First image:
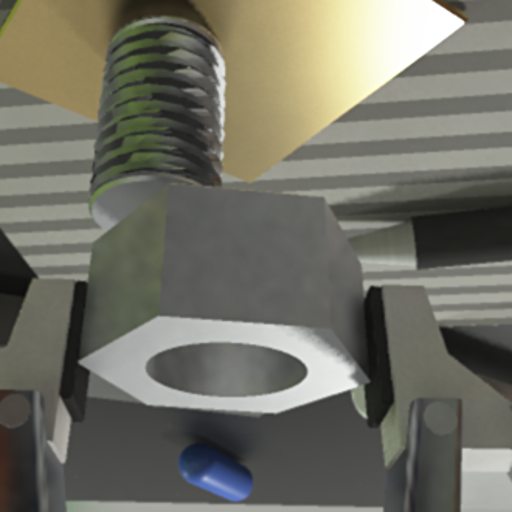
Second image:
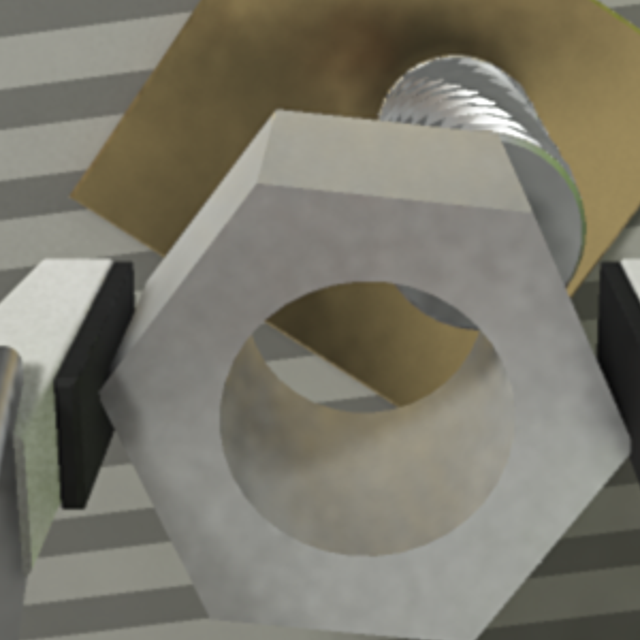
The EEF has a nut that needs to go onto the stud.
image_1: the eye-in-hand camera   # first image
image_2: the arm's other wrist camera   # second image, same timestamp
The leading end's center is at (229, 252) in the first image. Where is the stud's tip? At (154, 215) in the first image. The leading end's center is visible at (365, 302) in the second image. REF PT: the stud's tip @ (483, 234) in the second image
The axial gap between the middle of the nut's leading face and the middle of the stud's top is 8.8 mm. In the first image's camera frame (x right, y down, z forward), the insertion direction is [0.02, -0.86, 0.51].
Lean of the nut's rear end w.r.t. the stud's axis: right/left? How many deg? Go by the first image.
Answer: Left, 1°
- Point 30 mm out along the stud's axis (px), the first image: (142, 383)

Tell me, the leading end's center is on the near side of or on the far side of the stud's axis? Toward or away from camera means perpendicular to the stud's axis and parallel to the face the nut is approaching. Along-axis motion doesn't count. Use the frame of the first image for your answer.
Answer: Near side
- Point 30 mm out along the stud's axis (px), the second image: (525, 386)
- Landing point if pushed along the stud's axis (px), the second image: (365, 264)
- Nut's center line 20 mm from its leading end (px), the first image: (226, 369)

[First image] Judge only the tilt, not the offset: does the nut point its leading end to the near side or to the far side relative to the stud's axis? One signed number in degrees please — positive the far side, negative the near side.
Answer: 0
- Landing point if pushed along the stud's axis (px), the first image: (229, 206)
